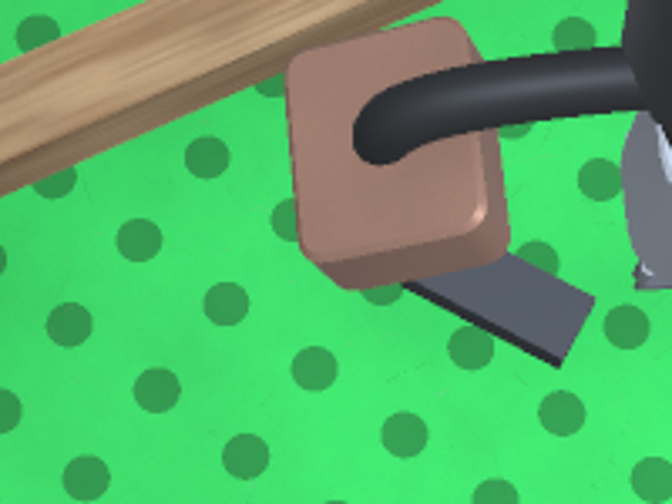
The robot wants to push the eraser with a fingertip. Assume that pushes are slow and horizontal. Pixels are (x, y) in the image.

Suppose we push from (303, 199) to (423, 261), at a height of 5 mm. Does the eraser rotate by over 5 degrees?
No.
